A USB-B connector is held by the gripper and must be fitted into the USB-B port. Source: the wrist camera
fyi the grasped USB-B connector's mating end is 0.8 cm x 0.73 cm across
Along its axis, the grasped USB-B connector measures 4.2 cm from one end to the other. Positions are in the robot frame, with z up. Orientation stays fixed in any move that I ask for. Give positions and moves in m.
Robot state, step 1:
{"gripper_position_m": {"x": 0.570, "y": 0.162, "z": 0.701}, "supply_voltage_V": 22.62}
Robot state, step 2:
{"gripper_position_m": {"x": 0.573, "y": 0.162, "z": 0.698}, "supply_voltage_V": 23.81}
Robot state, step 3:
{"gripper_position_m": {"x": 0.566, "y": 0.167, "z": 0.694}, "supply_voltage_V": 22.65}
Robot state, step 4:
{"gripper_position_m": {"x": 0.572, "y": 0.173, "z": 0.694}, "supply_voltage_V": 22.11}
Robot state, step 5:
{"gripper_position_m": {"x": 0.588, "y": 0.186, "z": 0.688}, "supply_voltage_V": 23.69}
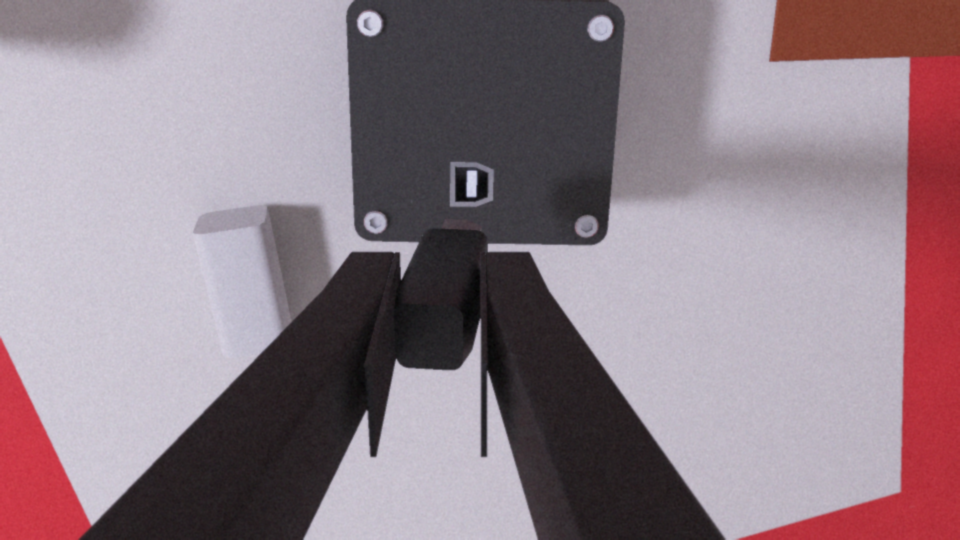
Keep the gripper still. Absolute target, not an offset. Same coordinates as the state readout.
{"x": 0.588, "y": 0.186, "z": 0.688}
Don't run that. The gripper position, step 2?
{"x": 0.573, "y": 0.162, "z": 0.698}
